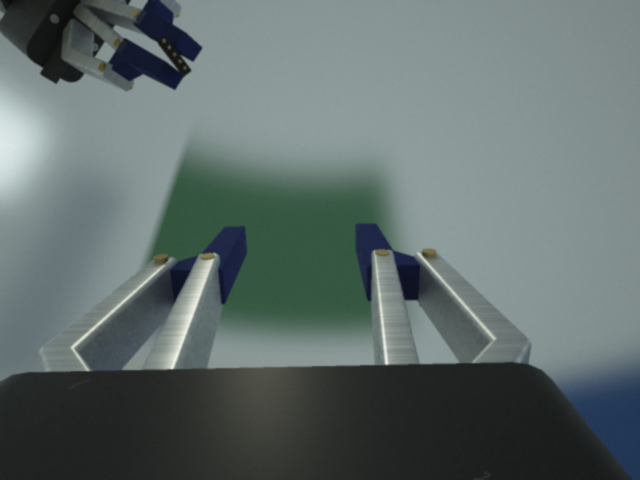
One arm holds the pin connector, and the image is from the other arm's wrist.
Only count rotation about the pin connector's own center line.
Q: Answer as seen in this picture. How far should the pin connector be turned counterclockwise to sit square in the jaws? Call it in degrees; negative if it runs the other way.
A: +18
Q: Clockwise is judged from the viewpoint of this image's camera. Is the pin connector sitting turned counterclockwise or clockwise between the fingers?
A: clockwise
